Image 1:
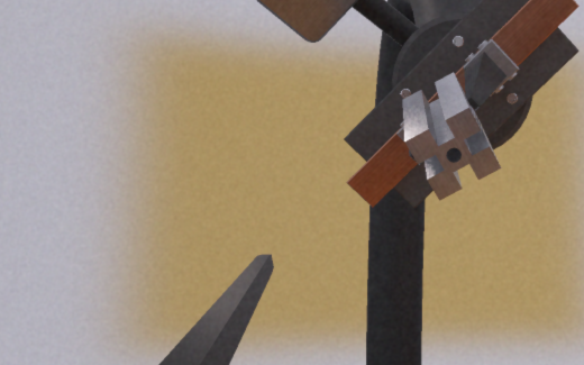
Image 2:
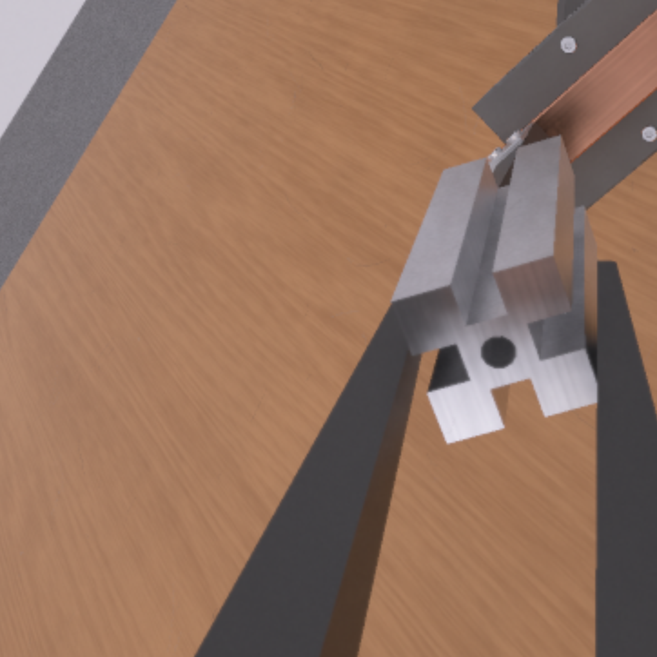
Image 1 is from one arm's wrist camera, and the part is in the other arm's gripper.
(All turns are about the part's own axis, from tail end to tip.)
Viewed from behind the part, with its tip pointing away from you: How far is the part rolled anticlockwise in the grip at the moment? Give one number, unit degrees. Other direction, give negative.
16.8
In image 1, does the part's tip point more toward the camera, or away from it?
toward
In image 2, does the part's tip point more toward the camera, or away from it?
away
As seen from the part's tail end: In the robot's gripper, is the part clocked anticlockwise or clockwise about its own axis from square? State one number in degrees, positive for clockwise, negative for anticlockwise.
-16.8
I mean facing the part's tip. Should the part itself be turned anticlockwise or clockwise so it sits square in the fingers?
anticlockwise
